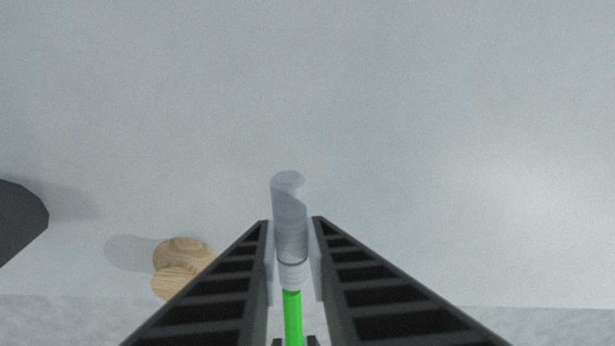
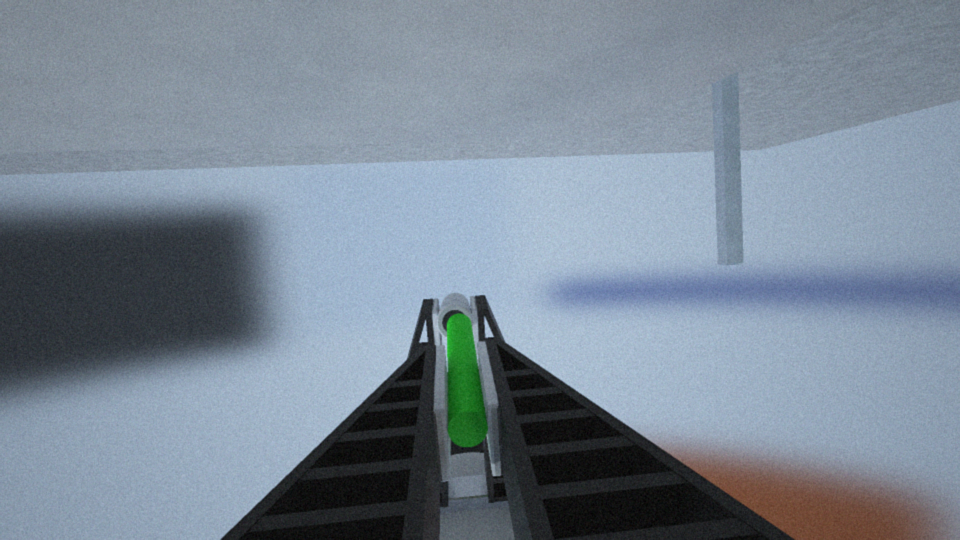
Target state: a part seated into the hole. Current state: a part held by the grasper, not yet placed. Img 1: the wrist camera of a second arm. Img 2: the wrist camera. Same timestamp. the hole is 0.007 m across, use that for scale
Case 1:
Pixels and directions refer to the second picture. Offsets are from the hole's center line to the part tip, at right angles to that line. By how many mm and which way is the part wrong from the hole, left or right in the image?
1.2 mm right

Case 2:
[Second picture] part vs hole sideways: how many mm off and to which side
1.2 mm, right

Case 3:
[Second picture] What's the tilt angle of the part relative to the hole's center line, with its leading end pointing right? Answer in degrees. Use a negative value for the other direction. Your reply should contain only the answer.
-1

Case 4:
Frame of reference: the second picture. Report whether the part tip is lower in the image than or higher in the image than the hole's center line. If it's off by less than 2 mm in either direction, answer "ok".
ok

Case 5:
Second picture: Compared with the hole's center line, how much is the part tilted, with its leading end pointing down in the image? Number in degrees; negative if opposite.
-12

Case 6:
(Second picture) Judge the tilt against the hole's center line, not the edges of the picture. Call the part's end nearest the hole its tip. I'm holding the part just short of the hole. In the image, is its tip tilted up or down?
Up
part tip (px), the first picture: (291,289)
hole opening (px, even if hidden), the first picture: (294,279)
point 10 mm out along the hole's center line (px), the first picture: (295,299)
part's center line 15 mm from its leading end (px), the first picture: (293,324)
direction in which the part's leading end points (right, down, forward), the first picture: [-0.03, -0.96, -0.29]
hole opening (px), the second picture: (454,322)
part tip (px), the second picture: (459,325)
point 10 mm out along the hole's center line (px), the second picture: (454,328)
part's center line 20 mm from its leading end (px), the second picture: (461,357)
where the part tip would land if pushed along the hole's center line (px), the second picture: (459,322)
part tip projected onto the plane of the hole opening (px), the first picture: (290,280)

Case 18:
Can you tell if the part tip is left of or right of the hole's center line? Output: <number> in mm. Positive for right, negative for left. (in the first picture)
-1.2

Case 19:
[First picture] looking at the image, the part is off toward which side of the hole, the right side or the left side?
the left side
